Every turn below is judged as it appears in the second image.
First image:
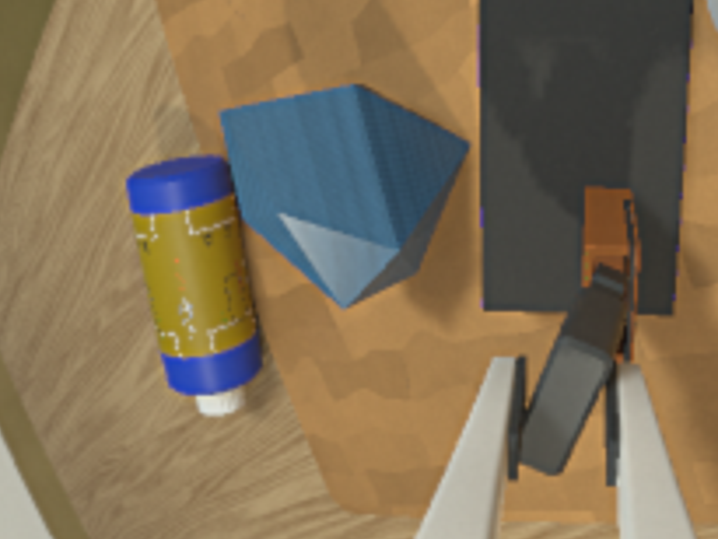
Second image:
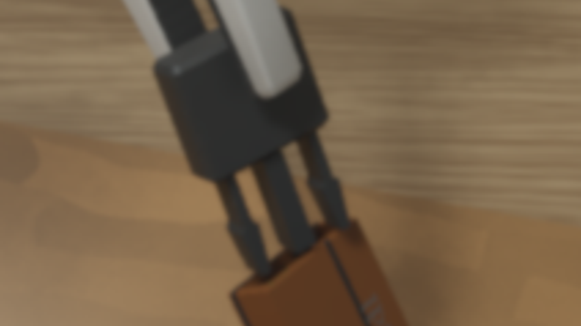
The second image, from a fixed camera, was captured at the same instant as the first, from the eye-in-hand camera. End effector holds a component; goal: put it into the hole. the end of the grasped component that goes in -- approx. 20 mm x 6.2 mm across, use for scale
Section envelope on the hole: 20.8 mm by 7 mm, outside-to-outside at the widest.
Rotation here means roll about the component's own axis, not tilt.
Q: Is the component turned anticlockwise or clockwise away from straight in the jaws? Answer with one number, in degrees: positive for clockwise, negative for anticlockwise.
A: 18
